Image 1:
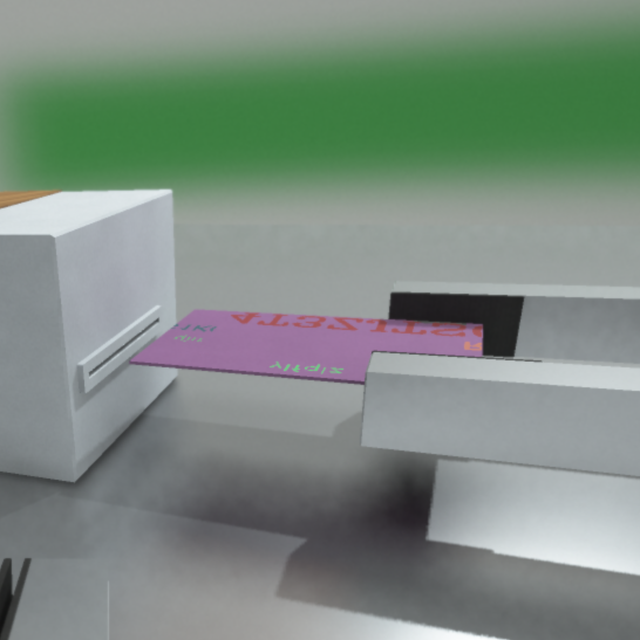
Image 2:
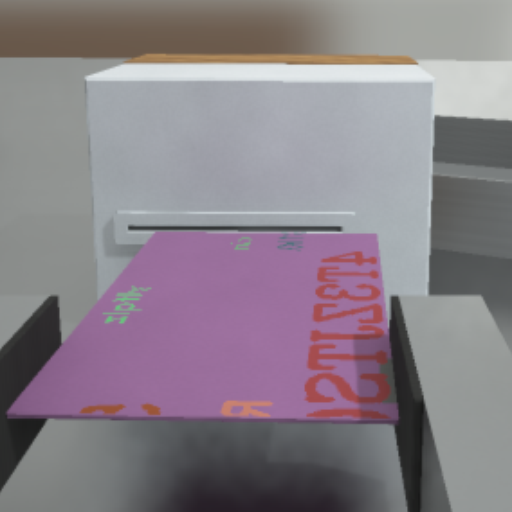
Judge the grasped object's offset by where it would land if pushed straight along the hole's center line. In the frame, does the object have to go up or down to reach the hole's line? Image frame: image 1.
It has to go down in the frame.
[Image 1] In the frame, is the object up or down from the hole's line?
It's up from the line in the frame.
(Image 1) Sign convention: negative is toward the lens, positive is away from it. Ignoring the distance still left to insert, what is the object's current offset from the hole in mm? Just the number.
7.7
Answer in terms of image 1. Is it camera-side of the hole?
No.
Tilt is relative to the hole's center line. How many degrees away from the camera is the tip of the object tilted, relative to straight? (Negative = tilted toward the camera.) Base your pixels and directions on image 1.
2°
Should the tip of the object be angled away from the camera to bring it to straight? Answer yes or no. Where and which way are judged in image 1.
no
